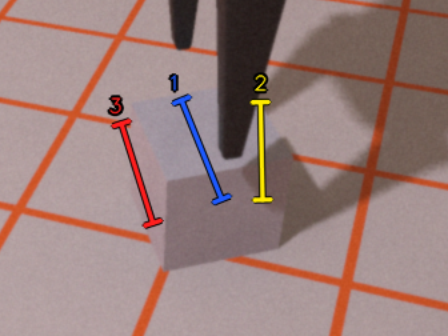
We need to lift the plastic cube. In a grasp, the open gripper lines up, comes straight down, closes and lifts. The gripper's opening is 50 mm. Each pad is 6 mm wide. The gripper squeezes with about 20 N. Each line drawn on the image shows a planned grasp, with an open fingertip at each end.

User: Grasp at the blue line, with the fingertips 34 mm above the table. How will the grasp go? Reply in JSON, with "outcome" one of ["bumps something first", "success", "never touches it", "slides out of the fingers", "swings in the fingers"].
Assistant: {"outcome": "success"}
